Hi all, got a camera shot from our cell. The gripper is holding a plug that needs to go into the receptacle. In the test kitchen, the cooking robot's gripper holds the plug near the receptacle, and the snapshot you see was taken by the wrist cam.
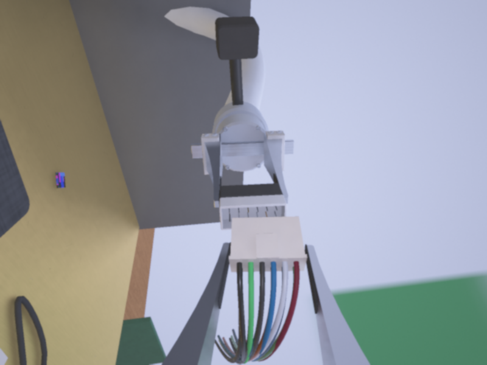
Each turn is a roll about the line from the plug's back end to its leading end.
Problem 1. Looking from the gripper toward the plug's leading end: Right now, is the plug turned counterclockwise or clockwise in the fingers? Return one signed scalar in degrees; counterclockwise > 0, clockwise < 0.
-1
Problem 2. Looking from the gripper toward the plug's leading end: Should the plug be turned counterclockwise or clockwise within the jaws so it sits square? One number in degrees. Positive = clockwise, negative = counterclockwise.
-1
